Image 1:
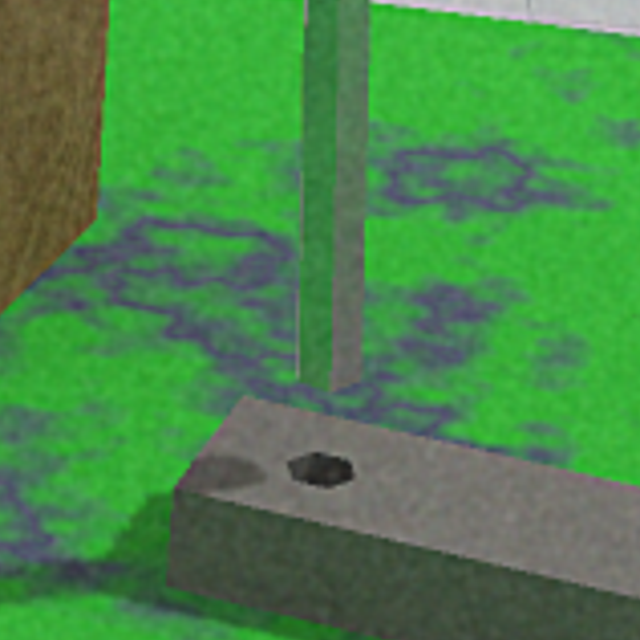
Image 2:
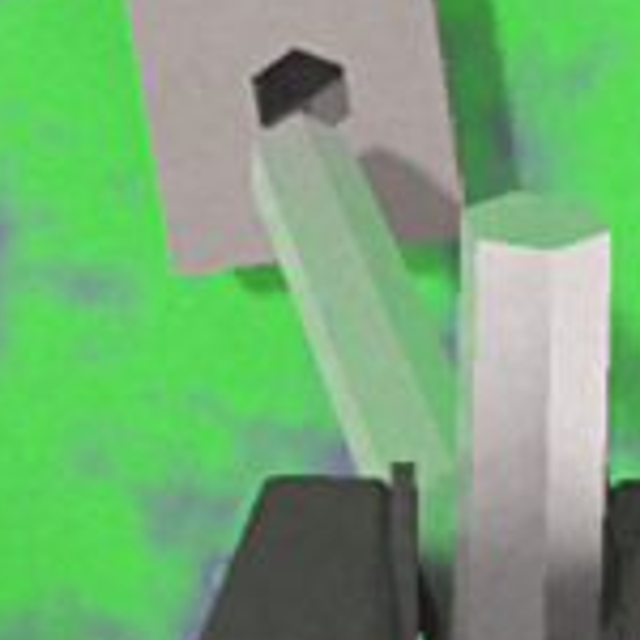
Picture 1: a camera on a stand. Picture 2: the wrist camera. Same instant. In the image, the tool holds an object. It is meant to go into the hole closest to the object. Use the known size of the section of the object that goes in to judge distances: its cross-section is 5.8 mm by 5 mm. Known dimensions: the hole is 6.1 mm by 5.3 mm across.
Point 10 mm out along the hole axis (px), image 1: x=330, y=361
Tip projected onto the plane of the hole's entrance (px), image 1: x=321, y=470
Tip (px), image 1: x=329, y=373
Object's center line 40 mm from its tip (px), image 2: x=439, y=498
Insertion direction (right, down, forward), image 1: [-0.04, 0.89, 0.46]
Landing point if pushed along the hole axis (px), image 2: x=301, y=96
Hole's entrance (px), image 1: x=321, y=470
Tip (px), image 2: x=297, y=159
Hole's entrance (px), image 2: x=301, y=96
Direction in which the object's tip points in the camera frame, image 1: [0.03, 0.80, 0.60]
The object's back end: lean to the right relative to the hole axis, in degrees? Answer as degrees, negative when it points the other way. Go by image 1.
-2.7
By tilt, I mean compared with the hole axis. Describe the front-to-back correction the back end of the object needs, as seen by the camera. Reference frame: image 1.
Leaning away from the camera
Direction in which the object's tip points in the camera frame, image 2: [-0.19, -0.23, 0.95]
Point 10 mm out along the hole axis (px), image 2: x=297, y=167
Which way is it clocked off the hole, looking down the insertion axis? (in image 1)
Clockwise
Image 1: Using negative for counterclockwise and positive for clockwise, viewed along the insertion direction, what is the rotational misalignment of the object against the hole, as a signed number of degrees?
+9.0°
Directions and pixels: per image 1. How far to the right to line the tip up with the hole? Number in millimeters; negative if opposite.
0
